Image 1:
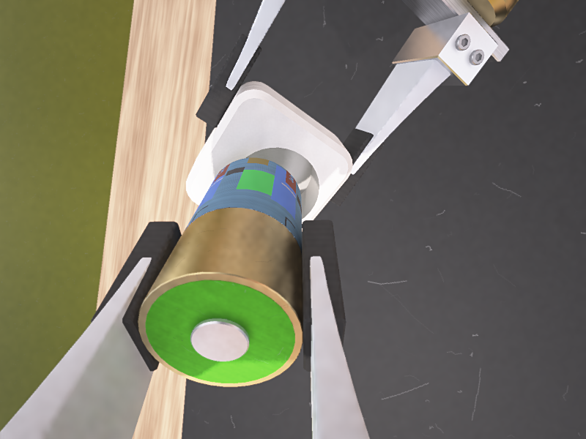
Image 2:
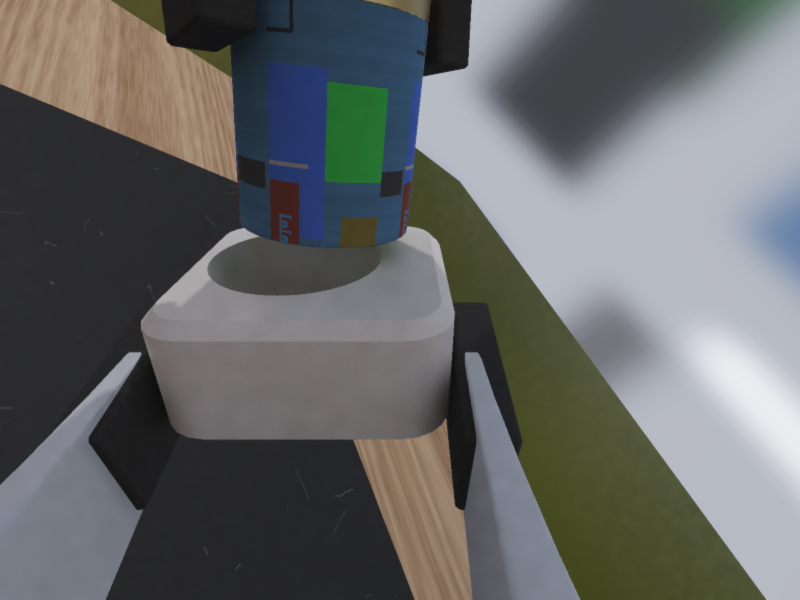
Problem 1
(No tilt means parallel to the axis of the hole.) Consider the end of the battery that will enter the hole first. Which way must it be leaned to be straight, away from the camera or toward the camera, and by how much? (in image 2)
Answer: Away from the camera, 2.1°

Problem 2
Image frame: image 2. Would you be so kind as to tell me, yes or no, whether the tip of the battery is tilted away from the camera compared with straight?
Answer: No

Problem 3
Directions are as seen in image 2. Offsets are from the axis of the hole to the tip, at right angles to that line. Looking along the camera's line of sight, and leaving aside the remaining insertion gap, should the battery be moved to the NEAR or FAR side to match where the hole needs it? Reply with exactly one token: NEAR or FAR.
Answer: NEAR

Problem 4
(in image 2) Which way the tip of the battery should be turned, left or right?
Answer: It should be turned to the right.

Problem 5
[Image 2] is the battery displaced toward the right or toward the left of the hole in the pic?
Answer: toward the right
